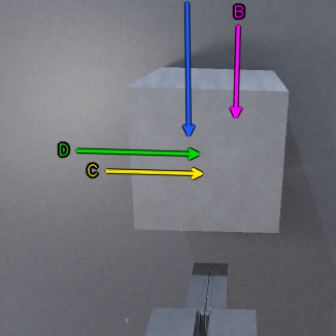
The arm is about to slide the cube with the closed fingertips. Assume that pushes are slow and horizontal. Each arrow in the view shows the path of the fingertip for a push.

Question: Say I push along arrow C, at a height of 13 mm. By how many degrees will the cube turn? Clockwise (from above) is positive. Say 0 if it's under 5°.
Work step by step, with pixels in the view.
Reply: The push goes from (107, 171) to (201, 173).
In the view, it goes mostly right.
The center of mass is at (213, 139). Projected to the push's height, it's at (215, 129).
The push's line passes below the center of mass.
Pushing right, below the center of mass, turns it counterclockwise.
Answer: -39
